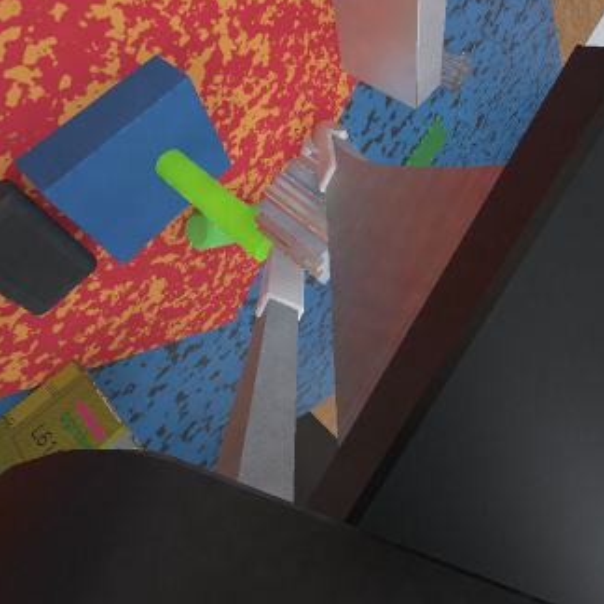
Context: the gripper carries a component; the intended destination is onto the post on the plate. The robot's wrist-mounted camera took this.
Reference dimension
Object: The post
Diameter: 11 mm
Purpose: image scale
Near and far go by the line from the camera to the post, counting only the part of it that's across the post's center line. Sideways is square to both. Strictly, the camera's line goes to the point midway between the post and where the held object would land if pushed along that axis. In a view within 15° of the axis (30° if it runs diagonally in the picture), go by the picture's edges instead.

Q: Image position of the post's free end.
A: [268, 245]

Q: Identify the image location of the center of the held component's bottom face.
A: [290, 194]

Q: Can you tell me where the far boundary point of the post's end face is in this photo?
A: [275, 250]

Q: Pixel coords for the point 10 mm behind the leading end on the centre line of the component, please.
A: [315, 212]

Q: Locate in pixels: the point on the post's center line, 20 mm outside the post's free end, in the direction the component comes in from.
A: [317, 286]

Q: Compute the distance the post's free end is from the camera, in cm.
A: 15.5 cm

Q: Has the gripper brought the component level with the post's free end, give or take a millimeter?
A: yes

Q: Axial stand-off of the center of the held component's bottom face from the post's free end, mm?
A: 0 mm

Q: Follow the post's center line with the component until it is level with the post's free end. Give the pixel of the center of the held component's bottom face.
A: [290, 194]

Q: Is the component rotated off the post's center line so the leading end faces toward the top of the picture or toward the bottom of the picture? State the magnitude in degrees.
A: 0 degrees

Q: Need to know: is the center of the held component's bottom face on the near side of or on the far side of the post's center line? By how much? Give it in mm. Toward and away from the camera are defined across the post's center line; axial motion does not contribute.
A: 10 mm to the near side

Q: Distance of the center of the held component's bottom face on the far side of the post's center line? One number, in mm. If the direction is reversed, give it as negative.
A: -10

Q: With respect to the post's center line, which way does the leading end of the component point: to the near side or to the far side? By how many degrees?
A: 0 degrees
